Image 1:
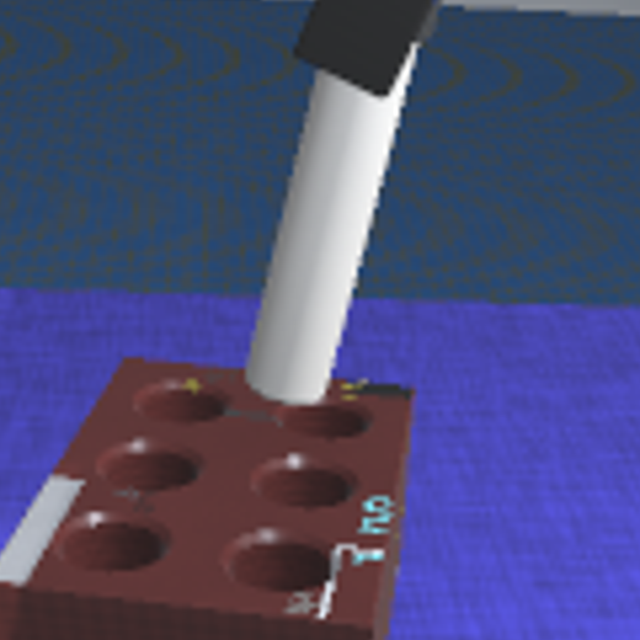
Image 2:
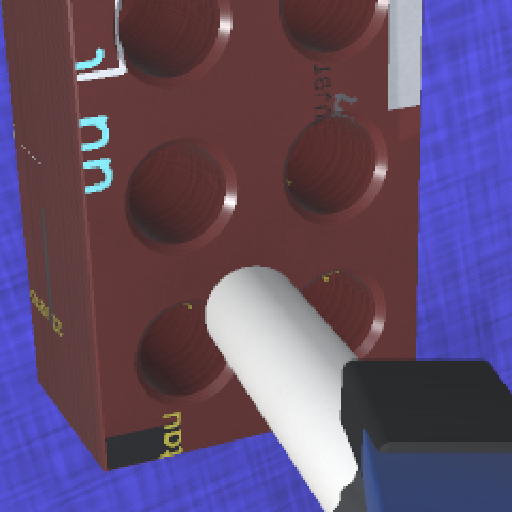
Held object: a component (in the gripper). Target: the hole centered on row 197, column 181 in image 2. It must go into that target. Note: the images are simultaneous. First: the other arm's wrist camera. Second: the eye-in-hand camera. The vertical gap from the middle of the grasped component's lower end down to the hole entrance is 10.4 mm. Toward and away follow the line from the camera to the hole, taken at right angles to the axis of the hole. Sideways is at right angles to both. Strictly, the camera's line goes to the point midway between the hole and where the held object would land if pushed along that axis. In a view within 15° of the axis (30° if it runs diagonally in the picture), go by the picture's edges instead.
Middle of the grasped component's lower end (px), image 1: [284, 385]
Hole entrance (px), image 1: [305, 481]
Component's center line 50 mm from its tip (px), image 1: [346, 139]
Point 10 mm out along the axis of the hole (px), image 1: [308, 430]
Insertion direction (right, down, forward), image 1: [-0.07, 0.94, 0.34]
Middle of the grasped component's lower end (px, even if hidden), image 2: [250, 309]
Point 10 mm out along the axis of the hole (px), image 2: [206, 215]
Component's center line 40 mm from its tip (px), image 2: [326, 409]
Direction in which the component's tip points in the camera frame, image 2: [-0.18, -0.33, 0.93]
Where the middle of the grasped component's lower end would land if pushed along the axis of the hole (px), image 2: [224, 287]
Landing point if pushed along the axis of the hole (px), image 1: [281, 436]
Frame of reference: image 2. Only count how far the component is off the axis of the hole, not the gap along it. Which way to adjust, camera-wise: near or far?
Near.
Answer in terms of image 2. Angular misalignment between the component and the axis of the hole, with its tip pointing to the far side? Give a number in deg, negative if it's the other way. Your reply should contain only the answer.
9
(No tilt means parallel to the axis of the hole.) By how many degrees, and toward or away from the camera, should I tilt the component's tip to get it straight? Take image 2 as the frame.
9 degrees, toward the camera.
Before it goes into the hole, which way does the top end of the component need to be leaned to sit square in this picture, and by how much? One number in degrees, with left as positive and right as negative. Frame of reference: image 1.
10°
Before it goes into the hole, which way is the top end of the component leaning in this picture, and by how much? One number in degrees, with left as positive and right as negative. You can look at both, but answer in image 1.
-10°
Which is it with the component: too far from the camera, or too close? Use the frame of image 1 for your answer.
Too far from the camera, 18 mm.
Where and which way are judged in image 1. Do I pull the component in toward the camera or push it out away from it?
Pull it in toward the camera, 18 mm.
